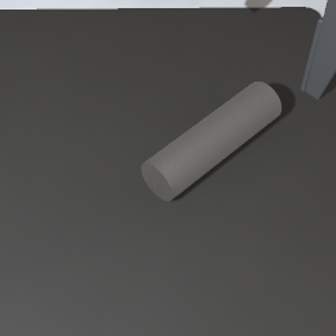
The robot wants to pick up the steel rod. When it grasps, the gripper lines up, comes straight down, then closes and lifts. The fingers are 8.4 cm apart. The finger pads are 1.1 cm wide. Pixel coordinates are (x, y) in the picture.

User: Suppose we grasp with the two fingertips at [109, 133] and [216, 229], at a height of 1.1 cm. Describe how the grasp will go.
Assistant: It's held firmly, and lifts cleanly.
